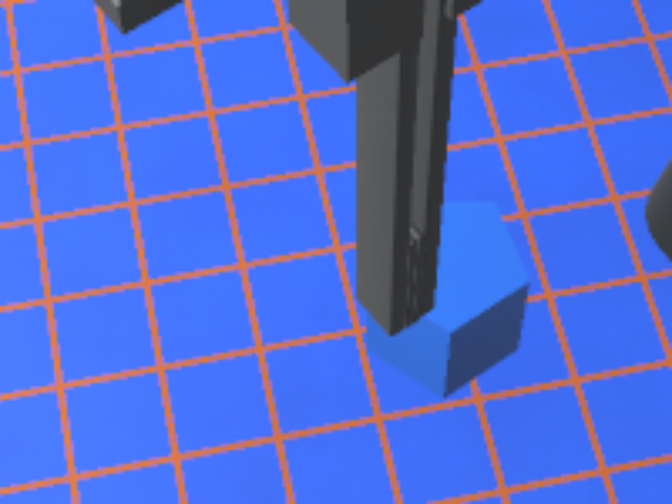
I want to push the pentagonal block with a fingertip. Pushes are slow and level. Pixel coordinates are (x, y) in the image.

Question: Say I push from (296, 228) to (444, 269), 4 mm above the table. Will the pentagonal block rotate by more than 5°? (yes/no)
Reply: yes
